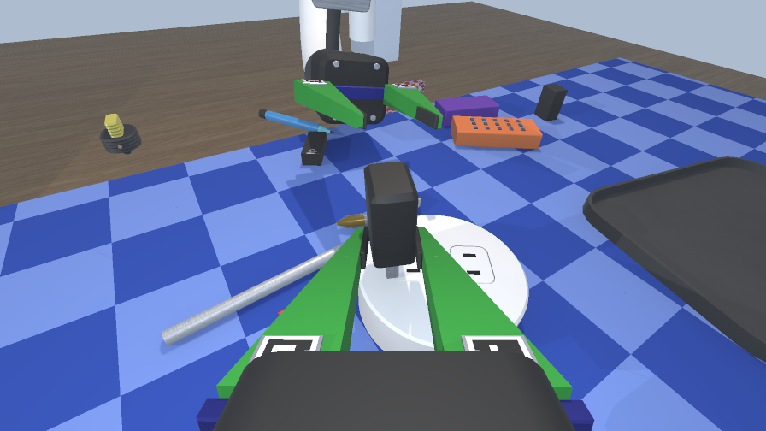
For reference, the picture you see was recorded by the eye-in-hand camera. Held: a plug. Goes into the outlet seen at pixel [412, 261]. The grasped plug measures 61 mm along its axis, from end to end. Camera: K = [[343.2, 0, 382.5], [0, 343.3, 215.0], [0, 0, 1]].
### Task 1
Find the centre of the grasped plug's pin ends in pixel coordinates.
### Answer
[390, 268]

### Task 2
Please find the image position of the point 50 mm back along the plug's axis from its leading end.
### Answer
[389, 197]

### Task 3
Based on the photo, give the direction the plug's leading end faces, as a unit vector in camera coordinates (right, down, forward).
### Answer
[0.02, 0.75, 0.66]

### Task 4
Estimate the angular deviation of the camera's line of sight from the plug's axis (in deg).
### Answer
40 degrees

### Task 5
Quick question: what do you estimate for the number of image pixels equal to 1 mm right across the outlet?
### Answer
1.8

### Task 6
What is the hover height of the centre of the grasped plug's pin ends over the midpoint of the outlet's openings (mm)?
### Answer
0 mm

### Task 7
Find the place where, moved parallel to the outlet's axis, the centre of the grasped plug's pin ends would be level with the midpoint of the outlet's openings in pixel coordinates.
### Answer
[390, 268]

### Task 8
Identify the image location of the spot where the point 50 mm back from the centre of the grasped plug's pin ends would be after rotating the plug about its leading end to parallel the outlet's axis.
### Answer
[396, 197]

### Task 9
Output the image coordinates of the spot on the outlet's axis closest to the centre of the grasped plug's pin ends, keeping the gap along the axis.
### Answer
[412, 261]

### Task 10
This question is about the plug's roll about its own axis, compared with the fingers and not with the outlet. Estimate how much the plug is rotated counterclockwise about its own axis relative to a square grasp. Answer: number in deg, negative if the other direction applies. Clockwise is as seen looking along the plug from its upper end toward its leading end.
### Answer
9

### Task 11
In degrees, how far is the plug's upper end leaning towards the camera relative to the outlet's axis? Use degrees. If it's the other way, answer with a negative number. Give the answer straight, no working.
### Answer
0

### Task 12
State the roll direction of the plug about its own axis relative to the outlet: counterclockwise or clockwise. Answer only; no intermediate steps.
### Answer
counterclockwise

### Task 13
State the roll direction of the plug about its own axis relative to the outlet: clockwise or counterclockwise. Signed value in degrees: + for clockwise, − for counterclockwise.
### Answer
-9

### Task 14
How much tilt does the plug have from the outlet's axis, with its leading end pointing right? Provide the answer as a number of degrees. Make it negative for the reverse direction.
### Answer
3

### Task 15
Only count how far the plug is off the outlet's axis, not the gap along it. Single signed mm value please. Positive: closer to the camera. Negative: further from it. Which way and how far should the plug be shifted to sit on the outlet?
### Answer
-7

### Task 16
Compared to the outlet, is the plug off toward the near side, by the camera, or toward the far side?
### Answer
Toward the near side, 7 mm.

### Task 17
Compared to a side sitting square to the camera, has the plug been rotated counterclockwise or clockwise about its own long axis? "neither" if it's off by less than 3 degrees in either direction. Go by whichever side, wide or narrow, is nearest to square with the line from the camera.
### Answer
counterclockwise
